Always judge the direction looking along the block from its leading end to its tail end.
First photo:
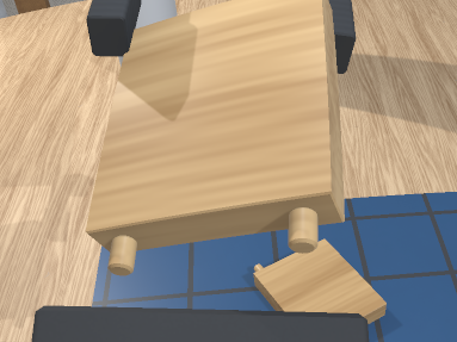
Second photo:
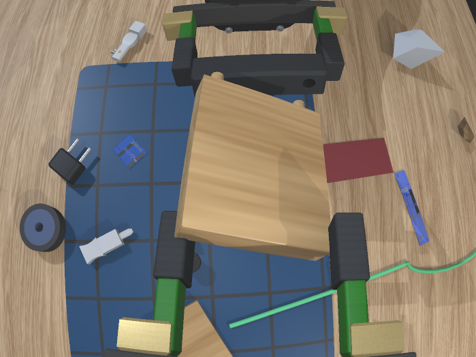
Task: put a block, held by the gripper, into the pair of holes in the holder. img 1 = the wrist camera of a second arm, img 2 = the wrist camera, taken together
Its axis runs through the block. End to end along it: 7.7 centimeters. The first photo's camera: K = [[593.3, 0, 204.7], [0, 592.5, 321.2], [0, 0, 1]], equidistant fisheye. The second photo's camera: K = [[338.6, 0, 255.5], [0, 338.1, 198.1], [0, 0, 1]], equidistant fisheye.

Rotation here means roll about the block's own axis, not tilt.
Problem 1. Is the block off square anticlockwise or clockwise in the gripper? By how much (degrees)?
25° anticlockwise
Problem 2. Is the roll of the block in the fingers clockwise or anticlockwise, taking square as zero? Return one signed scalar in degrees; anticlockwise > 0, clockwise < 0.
+25
